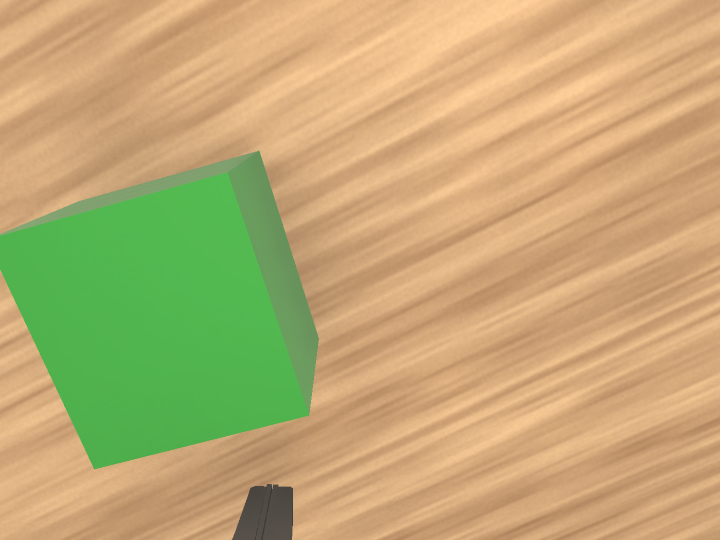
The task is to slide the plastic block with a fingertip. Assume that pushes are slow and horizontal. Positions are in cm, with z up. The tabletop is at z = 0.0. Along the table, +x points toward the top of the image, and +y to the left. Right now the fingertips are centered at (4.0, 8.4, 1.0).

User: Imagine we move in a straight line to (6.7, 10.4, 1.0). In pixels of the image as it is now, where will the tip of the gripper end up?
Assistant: (165, 375)

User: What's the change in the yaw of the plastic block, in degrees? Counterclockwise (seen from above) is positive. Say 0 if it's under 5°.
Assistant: -17

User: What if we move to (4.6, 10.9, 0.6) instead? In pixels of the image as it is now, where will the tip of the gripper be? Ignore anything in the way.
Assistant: (153, 458)

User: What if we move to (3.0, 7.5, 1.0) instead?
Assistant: (320, 537)
